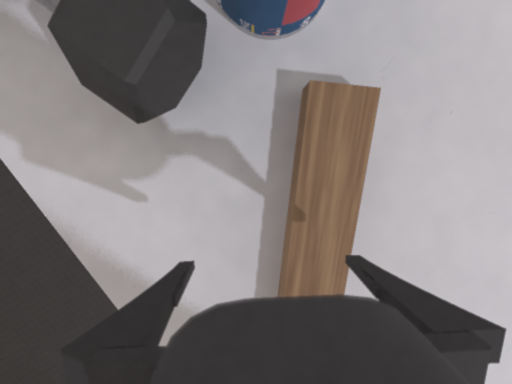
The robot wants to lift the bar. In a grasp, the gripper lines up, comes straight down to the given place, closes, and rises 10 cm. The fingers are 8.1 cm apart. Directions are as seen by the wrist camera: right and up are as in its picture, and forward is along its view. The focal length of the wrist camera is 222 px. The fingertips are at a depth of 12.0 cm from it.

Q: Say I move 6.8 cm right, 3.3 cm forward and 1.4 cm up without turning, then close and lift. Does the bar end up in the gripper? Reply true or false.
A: false
